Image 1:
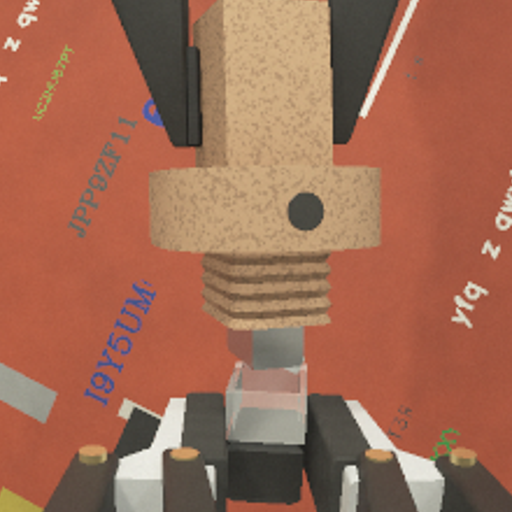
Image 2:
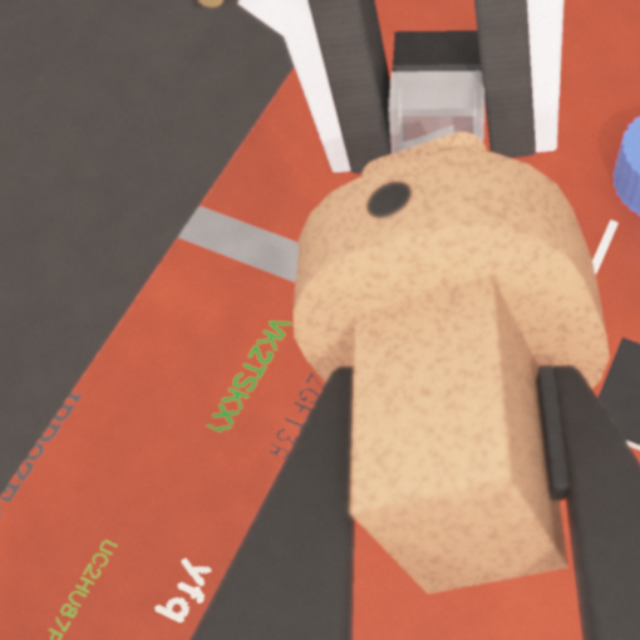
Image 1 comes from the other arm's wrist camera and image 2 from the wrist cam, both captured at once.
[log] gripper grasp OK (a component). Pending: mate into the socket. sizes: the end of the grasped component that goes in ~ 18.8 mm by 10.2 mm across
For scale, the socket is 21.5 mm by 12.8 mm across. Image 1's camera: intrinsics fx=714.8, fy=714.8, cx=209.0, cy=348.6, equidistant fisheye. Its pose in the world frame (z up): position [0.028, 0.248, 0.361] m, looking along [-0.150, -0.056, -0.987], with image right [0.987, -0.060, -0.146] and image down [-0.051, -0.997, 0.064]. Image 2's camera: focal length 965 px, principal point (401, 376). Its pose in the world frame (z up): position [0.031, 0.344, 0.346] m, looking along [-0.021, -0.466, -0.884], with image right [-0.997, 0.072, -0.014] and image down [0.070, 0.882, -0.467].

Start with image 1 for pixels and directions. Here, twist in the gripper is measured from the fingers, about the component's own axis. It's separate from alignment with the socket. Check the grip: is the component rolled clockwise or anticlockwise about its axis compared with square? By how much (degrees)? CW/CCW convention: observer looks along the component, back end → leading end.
23° anticlockwise
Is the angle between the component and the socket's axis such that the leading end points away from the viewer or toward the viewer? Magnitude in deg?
0°
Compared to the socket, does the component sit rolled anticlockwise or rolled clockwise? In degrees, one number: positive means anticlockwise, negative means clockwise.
21
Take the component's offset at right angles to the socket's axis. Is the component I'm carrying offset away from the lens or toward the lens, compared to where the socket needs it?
It's offset toward the lens.
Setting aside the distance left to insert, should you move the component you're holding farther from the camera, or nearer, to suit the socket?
Farther
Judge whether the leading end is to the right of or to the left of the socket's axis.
left
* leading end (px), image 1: (263, 358)
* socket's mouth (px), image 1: (269, 377)
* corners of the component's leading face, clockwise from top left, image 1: (228, 350), (271, 347), (301, 366), (253, 370)
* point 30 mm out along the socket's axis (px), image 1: (274, 232)
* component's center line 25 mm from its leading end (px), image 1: (261, 234)
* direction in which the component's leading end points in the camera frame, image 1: [0.03, 0.97, 0.22]
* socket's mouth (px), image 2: (437, 166)
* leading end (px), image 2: (444, 173)
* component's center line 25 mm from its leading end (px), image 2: (450, 282)
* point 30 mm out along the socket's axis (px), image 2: (435, 294)
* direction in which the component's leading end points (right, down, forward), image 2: [-0.01, -0.80, 0.60]
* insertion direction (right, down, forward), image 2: [0.03, -0.80, 0.60]
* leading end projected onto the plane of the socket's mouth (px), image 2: (444, 156)
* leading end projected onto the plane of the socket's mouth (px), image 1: (262, 379)
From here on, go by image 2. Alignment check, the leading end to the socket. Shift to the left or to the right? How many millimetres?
1.3 mm left
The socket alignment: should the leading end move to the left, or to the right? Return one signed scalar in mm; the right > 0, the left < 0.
-1.3
